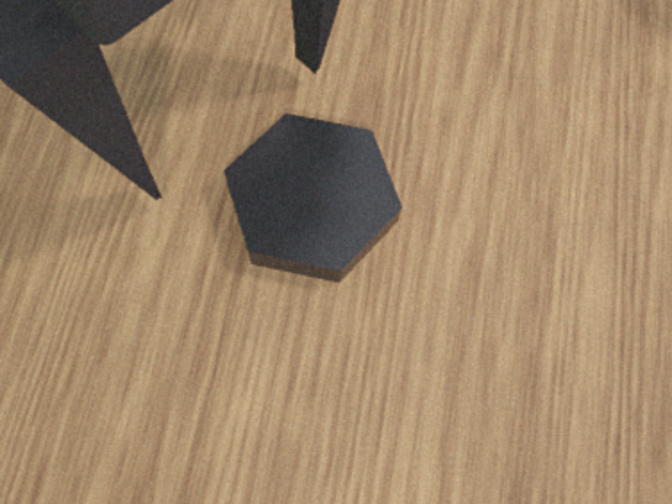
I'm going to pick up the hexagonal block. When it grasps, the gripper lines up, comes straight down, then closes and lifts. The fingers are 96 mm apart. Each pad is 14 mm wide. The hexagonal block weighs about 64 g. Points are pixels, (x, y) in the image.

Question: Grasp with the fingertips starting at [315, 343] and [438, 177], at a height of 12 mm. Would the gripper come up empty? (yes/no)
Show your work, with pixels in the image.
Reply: Way in: clear.
The fingers overlap it by 4 mm from their tips.
They only catch its edge, so the first finger pushes it aside.
Answer: yes
